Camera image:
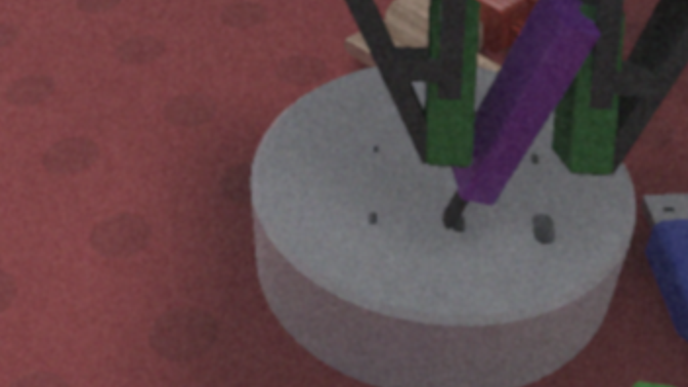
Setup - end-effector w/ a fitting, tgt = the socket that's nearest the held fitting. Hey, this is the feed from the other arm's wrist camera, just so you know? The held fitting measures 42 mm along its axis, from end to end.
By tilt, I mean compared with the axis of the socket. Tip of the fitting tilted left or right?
Left
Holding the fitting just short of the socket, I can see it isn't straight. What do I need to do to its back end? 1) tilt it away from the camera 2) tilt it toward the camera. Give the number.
2
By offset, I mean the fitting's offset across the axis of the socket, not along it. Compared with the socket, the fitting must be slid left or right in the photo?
Right
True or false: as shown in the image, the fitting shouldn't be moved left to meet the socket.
True
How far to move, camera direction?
0.9 mm away from the camera.
